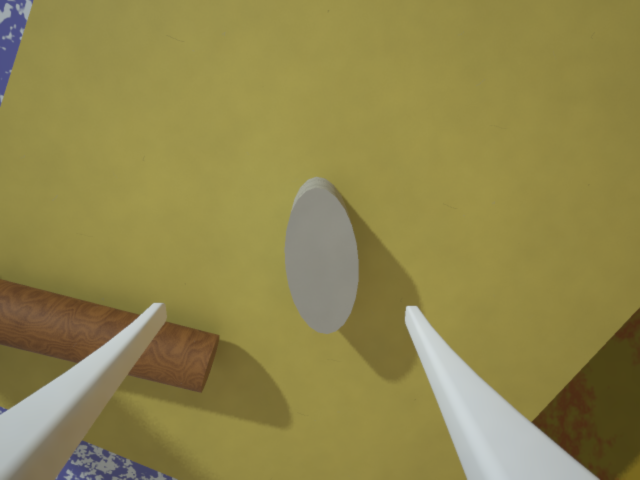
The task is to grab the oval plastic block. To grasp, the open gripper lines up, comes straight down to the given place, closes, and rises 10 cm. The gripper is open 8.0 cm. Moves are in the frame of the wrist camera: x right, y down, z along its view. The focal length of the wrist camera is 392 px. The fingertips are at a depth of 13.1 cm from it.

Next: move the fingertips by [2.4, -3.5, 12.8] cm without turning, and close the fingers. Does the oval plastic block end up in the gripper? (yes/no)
yes

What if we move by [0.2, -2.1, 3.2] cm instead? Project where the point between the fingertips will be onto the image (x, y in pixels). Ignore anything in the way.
[297, 248]

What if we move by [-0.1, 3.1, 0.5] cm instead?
[285, 400]
